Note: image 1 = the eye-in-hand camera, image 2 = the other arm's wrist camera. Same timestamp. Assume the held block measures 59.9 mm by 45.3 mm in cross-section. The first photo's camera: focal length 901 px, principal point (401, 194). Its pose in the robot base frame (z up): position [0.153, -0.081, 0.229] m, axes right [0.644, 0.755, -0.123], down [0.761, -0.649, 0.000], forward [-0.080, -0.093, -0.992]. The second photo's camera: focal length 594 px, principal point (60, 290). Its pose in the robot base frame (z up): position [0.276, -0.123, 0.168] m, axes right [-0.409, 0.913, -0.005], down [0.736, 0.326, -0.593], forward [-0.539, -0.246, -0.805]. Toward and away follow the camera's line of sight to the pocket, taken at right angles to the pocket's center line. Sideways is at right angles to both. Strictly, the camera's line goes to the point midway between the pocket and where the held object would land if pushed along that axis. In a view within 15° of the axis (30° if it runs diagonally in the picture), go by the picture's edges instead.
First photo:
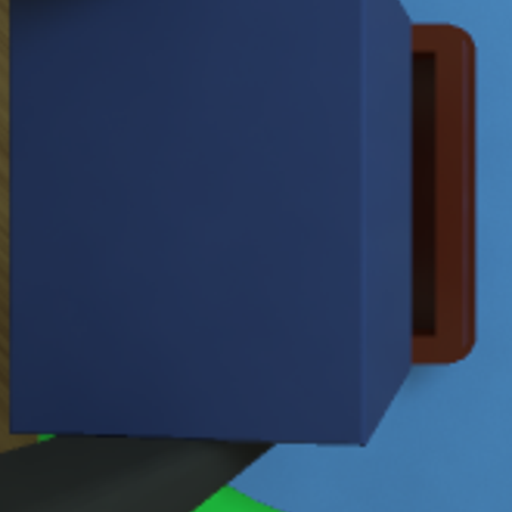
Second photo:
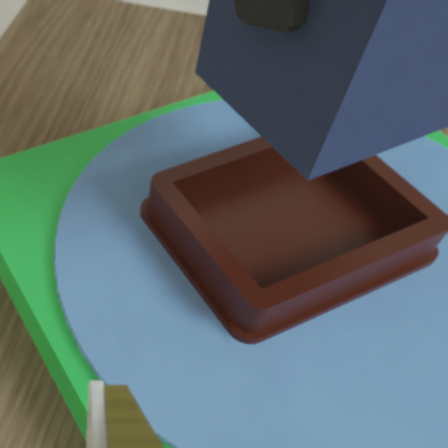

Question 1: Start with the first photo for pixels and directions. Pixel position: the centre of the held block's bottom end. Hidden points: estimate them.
(282, 194)
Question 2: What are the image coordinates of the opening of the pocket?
(329, 194)
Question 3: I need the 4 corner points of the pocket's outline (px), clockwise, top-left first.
(226, 55), (436, 51), (436, 336), (226, 332)
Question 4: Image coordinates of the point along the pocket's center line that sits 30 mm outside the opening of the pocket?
(297, 193)
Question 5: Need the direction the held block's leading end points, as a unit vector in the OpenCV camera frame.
[0.13, 0.00, 0.99]
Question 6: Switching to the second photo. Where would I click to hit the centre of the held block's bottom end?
(342, 90)
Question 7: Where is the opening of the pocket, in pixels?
(297, 199)
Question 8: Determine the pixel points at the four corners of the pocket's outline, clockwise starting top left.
(171, 182), (325, 128), (429, 218), (262, 289)
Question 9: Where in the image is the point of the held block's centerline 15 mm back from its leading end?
(366, 35)
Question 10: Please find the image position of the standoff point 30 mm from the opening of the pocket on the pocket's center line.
(332, 119)
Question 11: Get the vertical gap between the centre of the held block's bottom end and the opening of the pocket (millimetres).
38.4
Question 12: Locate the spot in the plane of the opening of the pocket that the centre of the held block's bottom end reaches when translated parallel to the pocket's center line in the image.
(295, 198)
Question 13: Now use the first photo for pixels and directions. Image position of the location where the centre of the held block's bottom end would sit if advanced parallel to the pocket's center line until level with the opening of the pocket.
(327, 194)
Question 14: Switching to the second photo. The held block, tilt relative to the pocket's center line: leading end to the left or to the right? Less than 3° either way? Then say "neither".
neither
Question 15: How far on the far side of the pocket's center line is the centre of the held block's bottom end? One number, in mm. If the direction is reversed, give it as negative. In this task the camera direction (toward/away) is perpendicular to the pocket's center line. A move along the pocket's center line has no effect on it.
0.2
